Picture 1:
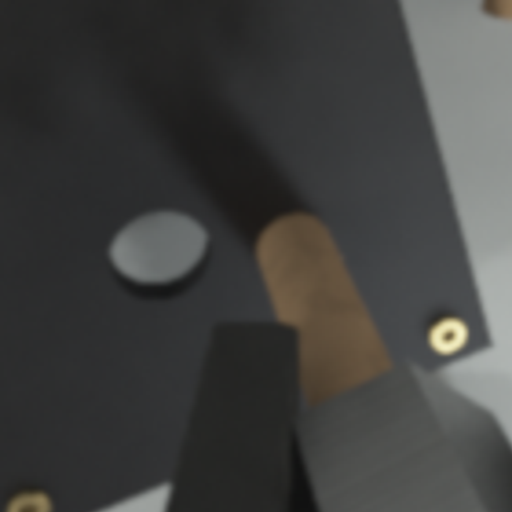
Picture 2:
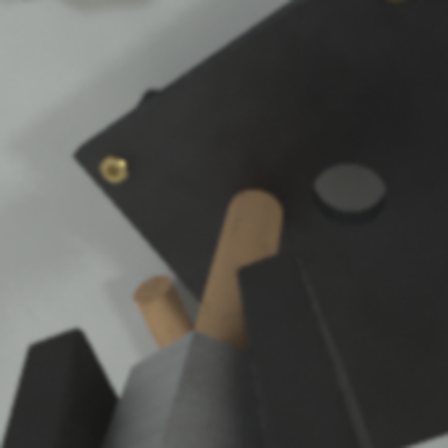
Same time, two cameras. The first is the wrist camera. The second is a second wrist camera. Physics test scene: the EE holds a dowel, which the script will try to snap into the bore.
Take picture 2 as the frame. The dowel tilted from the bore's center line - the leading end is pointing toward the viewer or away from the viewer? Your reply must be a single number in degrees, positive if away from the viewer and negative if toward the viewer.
-0.1
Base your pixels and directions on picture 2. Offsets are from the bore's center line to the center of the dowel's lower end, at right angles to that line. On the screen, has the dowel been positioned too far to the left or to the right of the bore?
It has been positioned too far to the left.
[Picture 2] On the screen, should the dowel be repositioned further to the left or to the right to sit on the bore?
It should be repositioned further to the right.
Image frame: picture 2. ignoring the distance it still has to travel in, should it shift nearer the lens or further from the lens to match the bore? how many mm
nearer the lens, 5.8 mm
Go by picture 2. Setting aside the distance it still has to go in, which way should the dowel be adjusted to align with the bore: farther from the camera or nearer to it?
Nearer
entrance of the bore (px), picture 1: [161, 257]
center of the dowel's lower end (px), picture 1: [294, 247]
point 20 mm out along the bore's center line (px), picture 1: [176, 361]
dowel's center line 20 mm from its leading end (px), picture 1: [334, 346]
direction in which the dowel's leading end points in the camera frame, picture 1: [-0.28, -0.28, 0.92]
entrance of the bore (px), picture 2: [349, 195]
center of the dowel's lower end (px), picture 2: [255, 213]
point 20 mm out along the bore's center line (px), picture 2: [347, 280]
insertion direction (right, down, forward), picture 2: [0.23, -0.39, 0.89]
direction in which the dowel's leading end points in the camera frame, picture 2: [0.23, -0.39, 0.89]
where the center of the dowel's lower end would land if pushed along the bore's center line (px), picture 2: [255, 212]
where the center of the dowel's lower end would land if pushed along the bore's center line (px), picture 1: [294, 247]
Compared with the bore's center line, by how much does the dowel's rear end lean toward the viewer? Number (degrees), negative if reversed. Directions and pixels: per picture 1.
-0.1
